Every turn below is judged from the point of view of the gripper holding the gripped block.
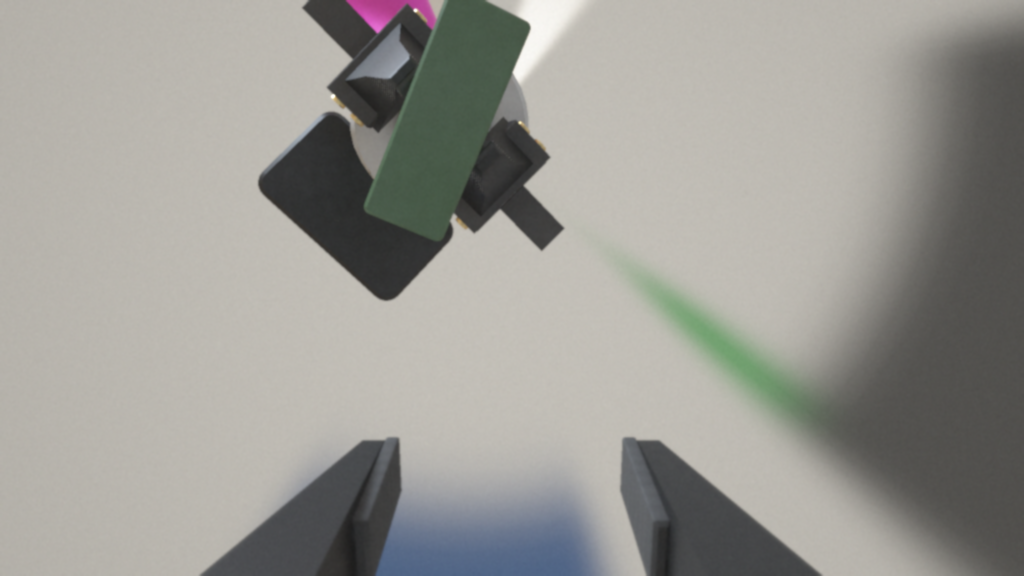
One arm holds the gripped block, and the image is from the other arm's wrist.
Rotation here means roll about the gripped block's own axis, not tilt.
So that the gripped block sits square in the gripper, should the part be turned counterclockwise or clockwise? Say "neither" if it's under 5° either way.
Counterclockwise
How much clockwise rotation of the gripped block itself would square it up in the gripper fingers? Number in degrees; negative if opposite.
-22
